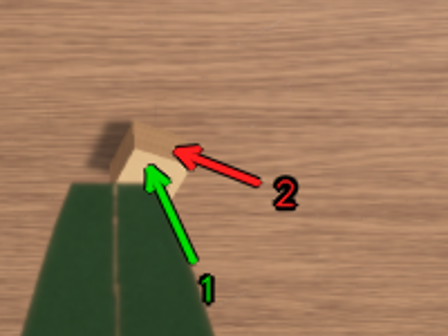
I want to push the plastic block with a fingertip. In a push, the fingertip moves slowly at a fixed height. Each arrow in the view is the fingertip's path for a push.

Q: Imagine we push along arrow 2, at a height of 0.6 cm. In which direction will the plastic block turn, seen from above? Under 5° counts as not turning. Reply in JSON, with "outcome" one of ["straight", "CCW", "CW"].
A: {"outcome": "CCW"}
